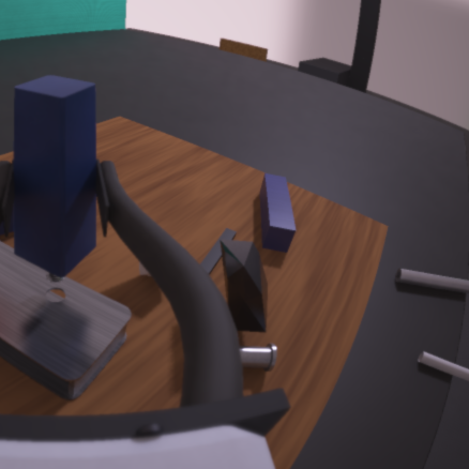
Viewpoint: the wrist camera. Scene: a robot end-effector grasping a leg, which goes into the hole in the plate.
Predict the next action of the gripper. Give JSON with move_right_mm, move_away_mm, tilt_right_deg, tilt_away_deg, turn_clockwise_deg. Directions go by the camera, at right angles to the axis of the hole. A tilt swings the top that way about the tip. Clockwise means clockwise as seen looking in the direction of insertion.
{"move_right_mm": 0.1, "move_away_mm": -3.3, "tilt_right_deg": 0, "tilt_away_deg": 0, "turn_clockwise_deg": 0}
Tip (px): [55, 276]
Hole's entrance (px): [55, 294]
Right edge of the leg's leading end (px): [64, 276]
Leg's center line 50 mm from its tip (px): [55, 195]
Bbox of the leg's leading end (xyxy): [46, 270, 64, 283]
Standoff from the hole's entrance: 10.2 mm
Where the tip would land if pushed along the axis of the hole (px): [55, 290]
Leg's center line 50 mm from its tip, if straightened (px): [55, 195]
